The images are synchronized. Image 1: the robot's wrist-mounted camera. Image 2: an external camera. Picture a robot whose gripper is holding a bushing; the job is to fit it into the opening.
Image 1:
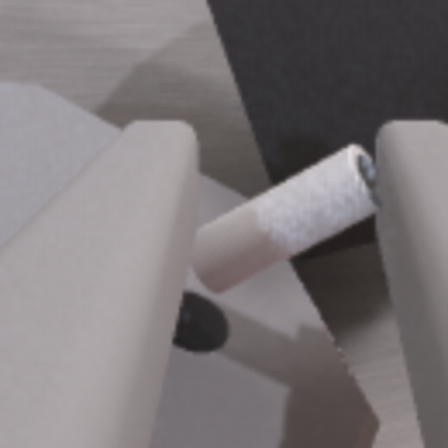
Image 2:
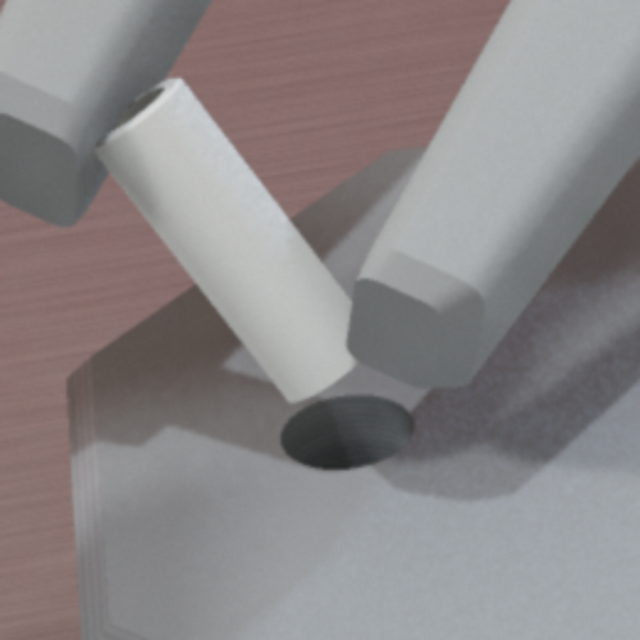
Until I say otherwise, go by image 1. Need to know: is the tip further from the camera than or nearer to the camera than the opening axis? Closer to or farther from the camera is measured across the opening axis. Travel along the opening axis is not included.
Further
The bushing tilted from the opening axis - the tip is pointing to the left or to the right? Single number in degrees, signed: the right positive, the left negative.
-32
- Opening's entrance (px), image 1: (191, 320)
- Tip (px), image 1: (207, 263)
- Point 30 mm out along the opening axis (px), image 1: (310, 74)
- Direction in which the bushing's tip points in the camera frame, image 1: [-0.81, 0.49, 0.32]
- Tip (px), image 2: (332, 367)
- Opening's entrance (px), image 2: (347, 432)
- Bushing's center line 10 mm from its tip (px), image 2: (224, 228)
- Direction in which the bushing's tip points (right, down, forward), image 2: [0.55, 0.76, 0.35]
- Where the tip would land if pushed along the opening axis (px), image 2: (344, 450)
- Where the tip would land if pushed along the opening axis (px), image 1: (186, 305)
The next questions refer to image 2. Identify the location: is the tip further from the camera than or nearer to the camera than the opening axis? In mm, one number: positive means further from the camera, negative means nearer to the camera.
-1.9
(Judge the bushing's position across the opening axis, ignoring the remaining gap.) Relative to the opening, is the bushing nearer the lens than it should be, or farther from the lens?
Nearer
